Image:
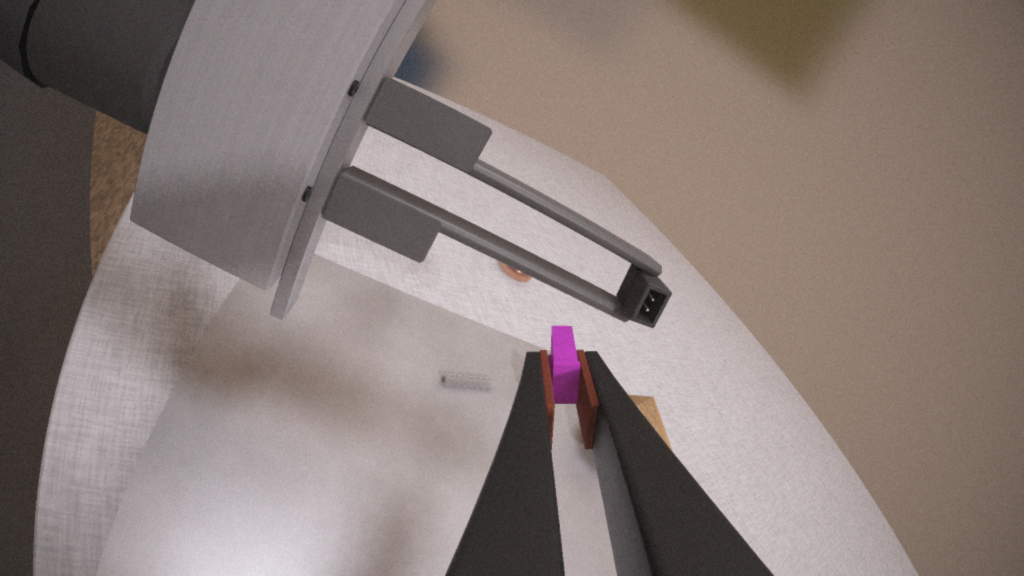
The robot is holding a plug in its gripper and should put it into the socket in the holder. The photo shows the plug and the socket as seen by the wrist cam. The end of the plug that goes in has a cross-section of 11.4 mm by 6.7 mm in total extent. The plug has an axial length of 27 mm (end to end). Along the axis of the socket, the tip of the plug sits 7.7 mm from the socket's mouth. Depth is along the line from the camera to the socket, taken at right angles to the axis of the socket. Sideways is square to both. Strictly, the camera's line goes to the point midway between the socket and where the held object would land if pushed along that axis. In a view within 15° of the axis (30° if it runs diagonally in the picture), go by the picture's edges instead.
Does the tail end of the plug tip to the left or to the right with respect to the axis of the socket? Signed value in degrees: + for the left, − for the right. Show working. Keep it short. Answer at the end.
Leading end at [561, 340]
20 mm back along its center line: [564, 372]
If it were straight, that would be at [567, 373]
The difference has a component of 2.7 px to the left
At about 3.41 px/mm, that's 2.7 / 3.41 = 0.8 mm
Its tail end leans asin(0.8 / 20) = 2° that way, so its leading end points to the right
Answer: 2

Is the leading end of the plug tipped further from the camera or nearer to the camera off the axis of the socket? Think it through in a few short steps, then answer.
If it were straight, the plug would be seen about 29° from end-on
It's seen about 28° from end-on
Its tail end leans 29 - 28 = 1° nearer to the camera, so its leading end points further from the camera
Answer: further

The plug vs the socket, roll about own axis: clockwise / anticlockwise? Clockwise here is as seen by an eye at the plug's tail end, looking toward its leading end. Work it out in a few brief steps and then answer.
Across its leading end, its midline runs from [550, 340] to [571, 340]
Matched to the socket, that would run from [551, 337] to [570, 344]
So it's rolled about 21° anticlockwise
Answer: anticlockwise

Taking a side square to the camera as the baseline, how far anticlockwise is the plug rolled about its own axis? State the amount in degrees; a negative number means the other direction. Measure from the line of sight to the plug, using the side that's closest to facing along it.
-8

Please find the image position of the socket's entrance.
[651, 306]

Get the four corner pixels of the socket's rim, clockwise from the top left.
[650, 288], [667, 295], [652, 324], [635, 317]

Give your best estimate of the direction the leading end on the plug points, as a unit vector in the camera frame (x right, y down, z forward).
[0.05, -0.35, 0.93]

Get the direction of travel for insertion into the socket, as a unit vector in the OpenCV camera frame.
[0.00, -0.37, 0.93]

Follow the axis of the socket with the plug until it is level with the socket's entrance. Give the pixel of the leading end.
[558, 330]
